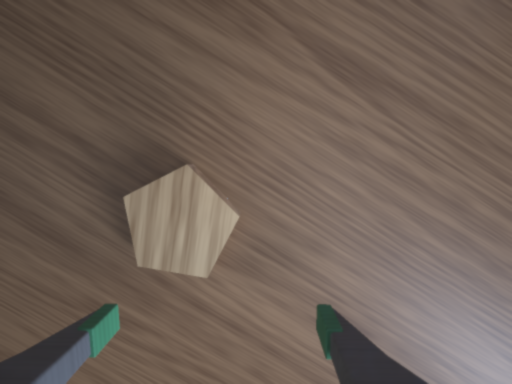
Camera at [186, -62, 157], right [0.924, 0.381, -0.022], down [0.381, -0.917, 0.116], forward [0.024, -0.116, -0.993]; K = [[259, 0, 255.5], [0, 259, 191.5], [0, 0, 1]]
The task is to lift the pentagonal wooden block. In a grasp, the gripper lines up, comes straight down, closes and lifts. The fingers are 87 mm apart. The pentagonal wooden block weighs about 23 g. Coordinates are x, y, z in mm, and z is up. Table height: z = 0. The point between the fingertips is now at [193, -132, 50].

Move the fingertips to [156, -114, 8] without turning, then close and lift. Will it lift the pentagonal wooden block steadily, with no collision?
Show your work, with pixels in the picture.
Open fingertips: [108, 224] and [254, 224]
Their height above the table: 8 mm
Way in: clear.
The fingers overlap it by 5 mm from their tips.
Width at the pads: 63 mm
Once gripped, the pads press on it about 20° from head-on.
Weight: about 23 g
Center of mass: [182, 222], 2 mm horizontally from the middle of where it's gripped
The pads can hold that.
Answer: Yes
